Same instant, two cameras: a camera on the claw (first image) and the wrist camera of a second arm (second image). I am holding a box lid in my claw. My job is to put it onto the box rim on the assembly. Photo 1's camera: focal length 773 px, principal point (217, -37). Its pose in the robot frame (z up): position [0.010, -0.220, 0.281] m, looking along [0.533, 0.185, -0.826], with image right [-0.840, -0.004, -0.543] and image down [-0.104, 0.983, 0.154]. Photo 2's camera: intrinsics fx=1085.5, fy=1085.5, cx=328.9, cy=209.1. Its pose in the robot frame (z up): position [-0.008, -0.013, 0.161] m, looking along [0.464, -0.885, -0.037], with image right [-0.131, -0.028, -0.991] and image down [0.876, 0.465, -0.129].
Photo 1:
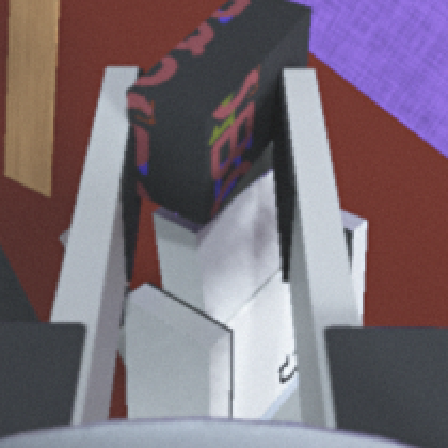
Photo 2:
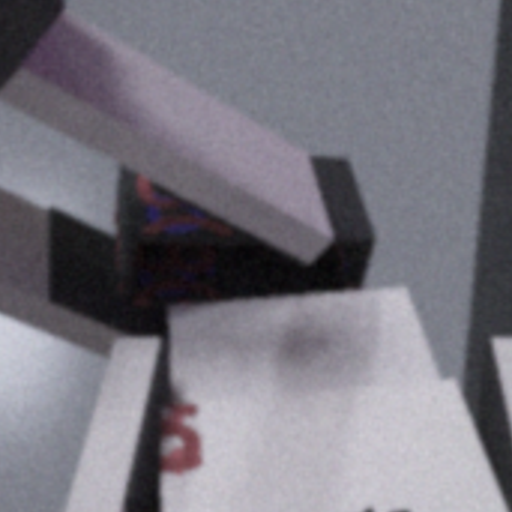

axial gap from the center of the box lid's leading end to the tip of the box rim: 11.2 mm
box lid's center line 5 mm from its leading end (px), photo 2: (245, 252)
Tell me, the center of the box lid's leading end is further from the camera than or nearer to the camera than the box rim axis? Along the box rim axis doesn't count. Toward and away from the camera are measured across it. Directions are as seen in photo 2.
nearer
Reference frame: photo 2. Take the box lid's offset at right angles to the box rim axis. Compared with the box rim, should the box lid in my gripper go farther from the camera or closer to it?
It should go farther from the camera.
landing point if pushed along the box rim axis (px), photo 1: (229, 193)
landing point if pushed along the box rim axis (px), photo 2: (255, 313)
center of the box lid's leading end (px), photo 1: (224, 143)
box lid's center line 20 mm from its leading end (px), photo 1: (227, 55)
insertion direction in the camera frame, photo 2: [0.14, 0.48, -0.87]
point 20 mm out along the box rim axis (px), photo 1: (225, 86)
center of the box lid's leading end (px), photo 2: (249, 273)
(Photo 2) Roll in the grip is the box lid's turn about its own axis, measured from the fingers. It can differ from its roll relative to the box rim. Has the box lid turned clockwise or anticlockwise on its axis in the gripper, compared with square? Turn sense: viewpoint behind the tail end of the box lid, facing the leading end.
clockwise
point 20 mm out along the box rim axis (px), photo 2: (276, 258)
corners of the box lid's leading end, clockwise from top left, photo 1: (240, 77), (304, 100), (204, 227), (131, 193)
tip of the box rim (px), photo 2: (289, 327)
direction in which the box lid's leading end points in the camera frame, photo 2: [0.19, 0.63, -0.76]
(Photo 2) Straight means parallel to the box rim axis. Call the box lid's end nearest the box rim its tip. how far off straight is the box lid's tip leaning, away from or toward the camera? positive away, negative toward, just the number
+11°
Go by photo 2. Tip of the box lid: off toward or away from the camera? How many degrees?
Away, 11°
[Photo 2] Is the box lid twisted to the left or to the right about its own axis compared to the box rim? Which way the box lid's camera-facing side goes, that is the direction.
right
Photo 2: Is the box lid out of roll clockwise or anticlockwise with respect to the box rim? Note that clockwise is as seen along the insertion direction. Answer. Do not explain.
anticlockwise
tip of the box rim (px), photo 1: (234, 175)
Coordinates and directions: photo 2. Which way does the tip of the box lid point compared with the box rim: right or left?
Right
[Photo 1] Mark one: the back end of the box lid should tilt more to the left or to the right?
left
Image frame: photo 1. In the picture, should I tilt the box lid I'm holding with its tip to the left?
No
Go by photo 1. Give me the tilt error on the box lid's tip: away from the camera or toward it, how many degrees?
Away from the camera, 9°
